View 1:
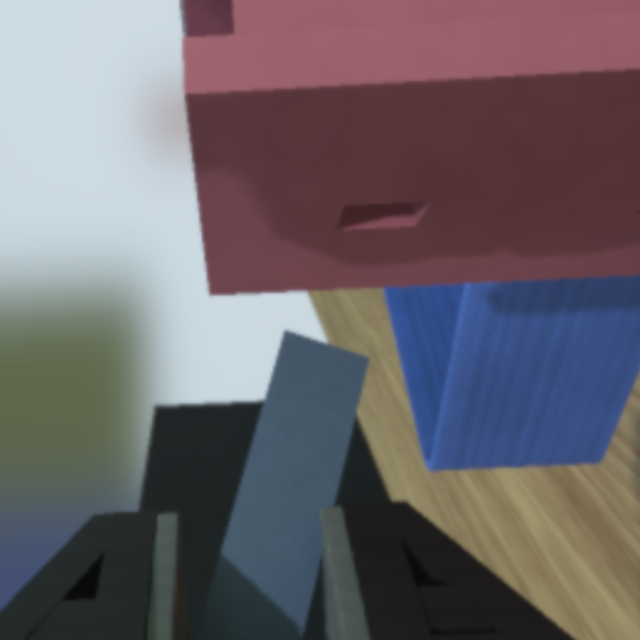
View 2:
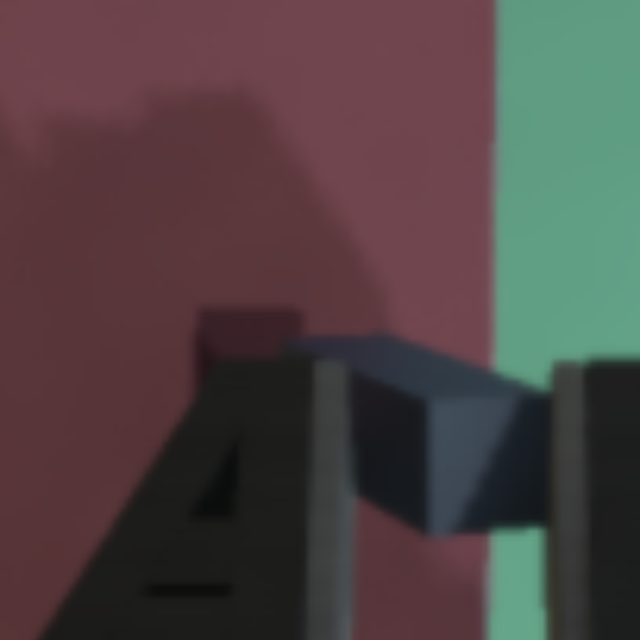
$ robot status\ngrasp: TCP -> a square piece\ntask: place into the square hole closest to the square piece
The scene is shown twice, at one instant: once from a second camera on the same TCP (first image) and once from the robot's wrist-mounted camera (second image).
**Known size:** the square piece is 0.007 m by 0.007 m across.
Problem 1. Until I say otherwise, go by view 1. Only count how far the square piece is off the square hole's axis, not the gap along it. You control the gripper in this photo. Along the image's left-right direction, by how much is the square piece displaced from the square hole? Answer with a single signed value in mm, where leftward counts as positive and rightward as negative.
+6.3 mm
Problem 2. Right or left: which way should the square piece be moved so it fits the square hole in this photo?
right
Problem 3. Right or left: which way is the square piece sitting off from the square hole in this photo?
left
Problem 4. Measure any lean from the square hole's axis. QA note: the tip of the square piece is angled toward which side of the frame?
Right
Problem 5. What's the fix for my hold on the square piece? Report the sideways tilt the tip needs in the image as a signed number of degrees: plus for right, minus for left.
-21°
